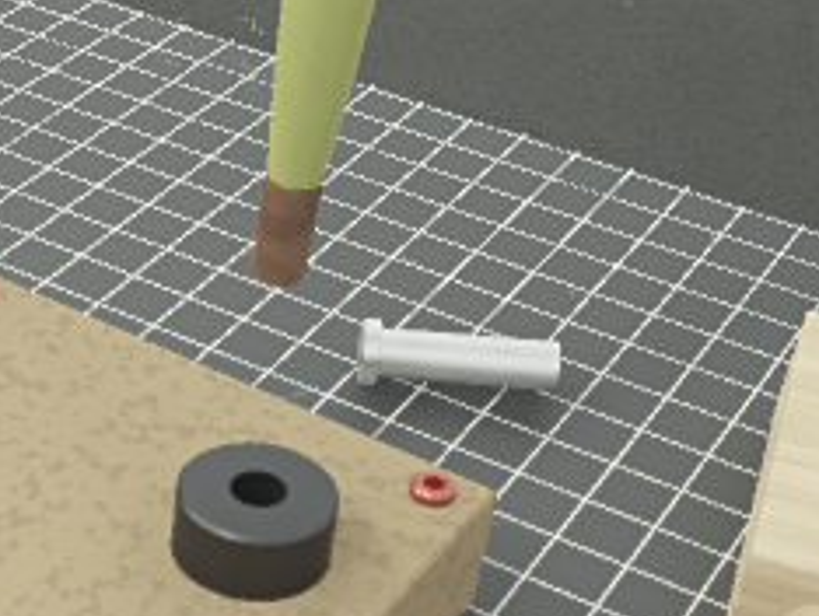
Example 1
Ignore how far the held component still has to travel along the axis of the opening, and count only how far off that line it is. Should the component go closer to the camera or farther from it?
Closer

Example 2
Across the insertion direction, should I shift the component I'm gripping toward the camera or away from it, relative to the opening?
I should shift it toward the camera.

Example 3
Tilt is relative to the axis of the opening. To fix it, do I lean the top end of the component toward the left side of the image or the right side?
Left side

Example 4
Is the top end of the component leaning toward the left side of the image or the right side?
Right side

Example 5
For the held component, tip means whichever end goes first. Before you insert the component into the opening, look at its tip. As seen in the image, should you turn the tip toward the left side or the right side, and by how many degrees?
The right side, 2.8 degrees

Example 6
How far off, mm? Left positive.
0.9 mm

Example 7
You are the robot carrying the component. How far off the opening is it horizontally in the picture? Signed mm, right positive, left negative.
-0.9 mm
